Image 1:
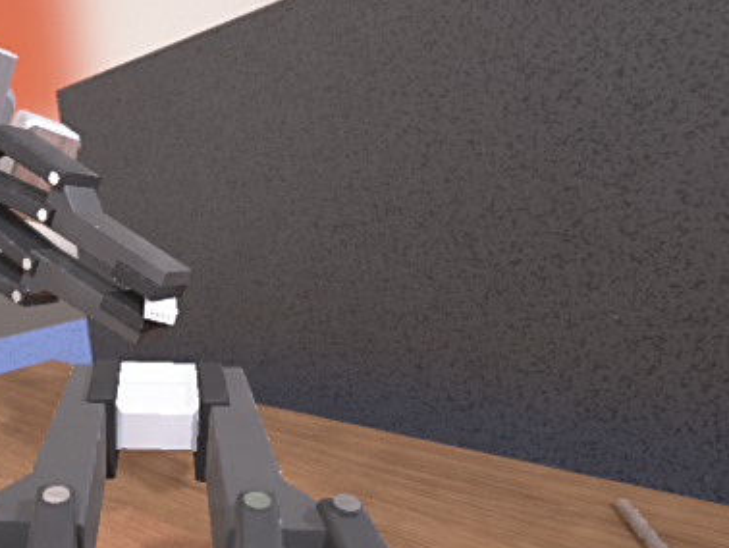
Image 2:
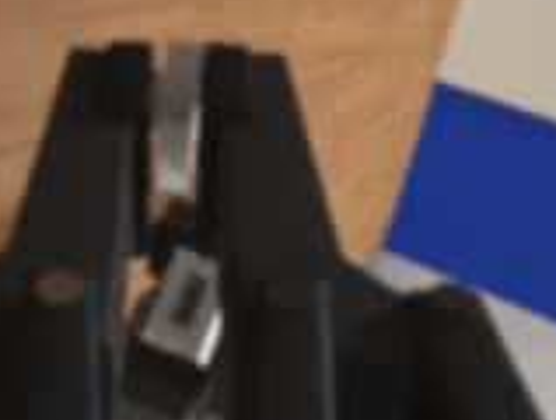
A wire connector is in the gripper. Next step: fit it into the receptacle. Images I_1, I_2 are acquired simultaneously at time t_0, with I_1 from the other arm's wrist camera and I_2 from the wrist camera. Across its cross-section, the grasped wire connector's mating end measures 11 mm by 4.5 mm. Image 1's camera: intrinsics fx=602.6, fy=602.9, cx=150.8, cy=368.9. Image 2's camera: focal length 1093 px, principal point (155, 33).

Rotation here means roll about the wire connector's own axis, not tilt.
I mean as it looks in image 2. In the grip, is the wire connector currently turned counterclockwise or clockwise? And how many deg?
Clockwise, 7 degrees
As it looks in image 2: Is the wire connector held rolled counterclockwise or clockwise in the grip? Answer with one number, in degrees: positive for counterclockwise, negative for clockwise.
-7
